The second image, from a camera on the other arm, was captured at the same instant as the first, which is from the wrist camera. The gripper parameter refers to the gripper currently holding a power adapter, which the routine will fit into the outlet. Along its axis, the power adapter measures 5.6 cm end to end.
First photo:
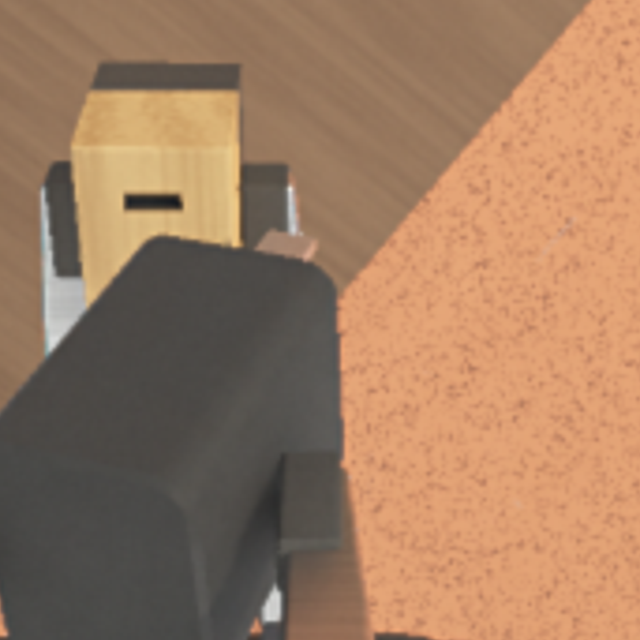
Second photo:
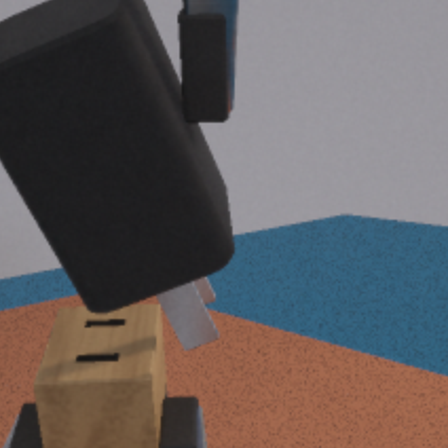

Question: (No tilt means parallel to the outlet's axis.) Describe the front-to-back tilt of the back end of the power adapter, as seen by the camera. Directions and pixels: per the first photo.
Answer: Leaning away from the camera
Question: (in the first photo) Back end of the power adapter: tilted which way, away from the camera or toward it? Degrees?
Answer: Away from the camera, 8°
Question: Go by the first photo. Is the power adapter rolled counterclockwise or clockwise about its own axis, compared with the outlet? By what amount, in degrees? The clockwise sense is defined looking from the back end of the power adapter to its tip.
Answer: 2° counterclockwise
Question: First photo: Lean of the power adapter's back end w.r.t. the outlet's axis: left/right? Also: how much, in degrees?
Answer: 19° left
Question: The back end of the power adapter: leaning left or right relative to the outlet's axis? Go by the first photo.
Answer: Left
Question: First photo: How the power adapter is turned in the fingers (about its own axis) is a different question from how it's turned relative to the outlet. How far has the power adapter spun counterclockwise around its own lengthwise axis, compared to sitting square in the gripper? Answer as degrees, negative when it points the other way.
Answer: 1
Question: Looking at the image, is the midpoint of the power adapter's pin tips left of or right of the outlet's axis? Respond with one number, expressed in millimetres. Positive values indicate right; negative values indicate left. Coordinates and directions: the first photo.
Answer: 18
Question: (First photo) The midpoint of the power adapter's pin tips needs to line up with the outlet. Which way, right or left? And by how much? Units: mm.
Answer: 18 mm left
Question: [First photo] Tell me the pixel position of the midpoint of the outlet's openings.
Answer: (155, 245)
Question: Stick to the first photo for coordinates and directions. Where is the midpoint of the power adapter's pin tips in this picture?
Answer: (296, 278)
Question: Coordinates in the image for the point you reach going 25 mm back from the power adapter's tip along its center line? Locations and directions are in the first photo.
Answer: (218, 395)
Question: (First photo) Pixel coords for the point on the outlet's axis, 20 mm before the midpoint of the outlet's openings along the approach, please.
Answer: (138, 327)
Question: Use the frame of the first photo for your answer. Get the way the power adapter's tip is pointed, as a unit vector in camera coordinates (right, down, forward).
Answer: [0.32, -0.55, 0.77]
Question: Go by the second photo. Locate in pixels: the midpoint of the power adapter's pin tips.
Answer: (201, 323)
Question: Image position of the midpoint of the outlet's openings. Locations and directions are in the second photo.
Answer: (101, 339)
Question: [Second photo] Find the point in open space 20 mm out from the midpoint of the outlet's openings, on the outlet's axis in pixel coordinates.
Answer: (89, 237)
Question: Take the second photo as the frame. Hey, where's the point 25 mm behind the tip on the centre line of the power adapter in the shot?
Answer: (141, 204)
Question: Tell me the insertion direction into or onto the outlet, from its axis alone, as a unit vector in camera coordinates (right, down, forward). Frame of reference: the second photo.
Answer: [0.02, 0.88, 0.47]
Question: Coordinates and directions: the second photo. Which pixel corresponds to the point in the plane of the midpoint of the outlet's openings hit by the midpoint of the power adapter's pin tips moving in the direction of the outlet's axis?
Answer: (202, 343)
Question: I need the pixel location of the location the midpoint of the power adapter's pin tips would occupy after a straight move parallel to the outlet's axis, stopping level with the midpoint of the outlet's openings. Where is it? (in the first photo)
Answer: (297, 263)
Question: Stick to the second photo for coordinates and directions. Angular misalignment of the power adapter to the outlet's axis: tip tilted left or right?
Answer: Right
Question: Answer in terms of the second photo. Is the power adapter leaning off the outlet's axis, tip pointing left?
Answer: No
